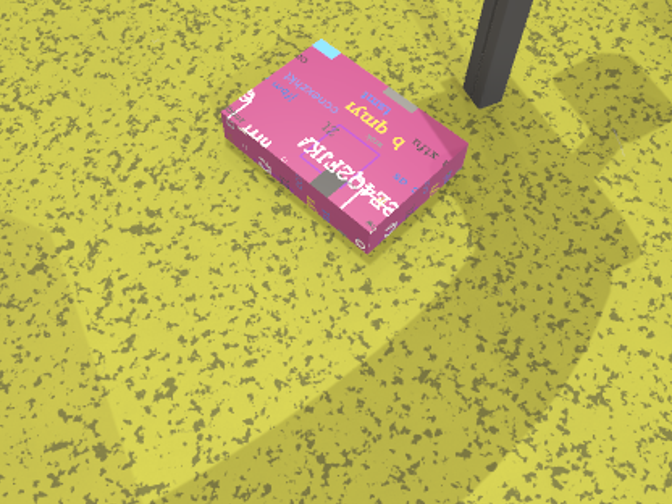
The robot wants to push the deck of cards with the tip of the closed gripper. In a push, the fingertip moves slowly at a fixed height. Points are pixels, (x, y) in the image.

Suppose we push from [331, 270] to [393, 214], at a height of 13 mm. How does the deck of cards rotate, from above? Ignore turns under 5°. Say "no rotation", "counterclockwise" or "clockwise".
counterclockwise
